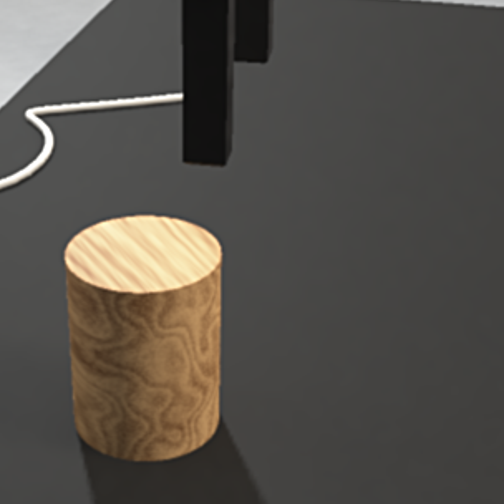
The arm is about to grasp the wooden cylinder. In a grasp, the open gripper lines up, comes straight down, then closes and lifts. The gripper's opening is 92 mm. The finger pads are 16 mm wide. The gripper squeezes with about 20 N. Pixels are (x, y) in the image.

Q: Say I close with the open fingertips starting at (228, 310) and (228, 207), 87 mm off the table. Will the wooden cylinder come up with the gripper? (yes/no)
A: no
